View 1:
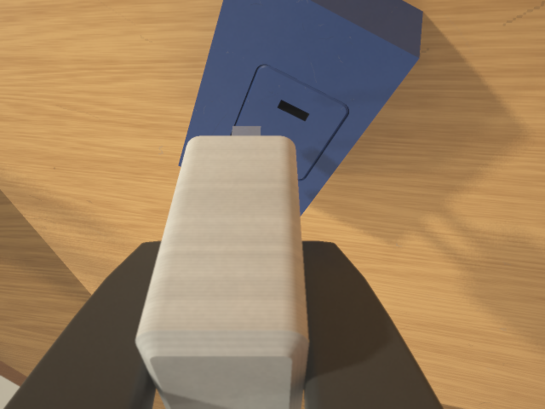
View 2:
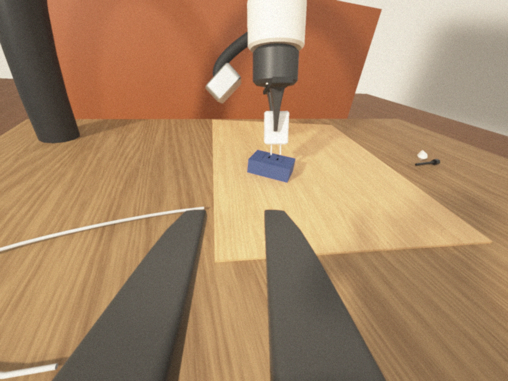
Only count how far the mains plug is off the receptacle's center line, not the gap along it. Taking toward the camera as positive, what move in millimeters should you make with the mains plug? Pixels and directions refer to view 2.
-6.1 mm

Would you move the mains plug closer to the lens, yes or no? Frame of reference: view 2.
No

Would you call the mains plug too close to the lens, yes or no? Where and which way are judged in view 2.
Yes

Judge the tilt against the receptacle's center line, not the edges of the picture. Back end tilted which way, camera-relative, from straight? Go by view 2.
Away from the camera.

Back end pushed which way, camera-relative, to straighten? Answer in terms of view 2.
Toward the camera.

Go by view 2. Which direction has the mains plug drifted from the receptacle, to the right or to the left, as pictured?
It has drifted to the right.

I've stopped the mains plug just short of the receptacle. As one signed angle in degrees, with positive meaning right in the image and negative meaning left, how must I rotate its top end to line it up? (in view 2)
8°
